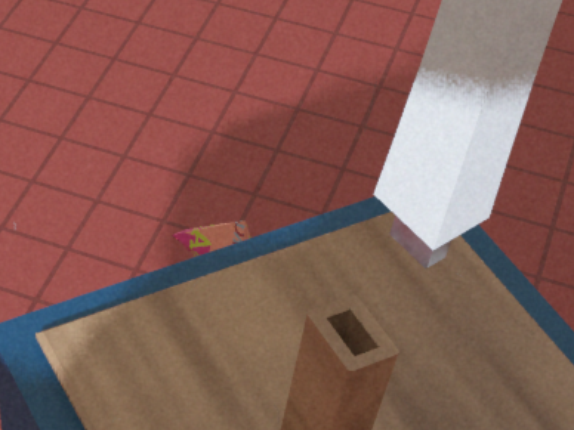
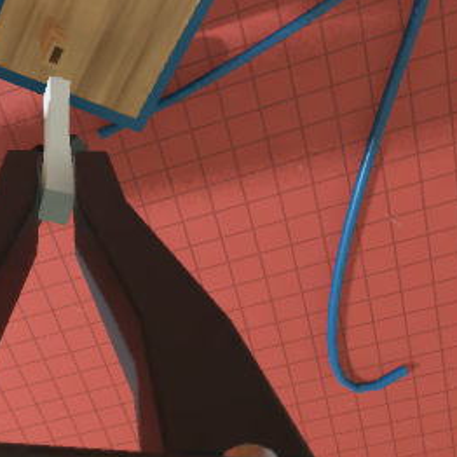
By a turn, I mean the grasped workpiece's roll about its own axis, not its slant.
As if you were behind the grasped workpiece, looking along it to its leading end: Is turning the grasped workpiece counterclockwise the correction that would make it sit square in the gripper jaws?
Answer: yes
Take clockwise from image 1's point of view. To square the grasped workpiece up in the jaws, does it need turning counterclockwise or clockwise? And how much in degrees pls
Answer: counterclockwise, 14°
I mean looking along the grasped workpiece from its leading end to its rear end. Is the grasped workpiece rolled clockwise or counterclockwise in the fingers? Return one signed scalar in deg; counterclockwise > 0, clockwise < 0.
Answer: +14
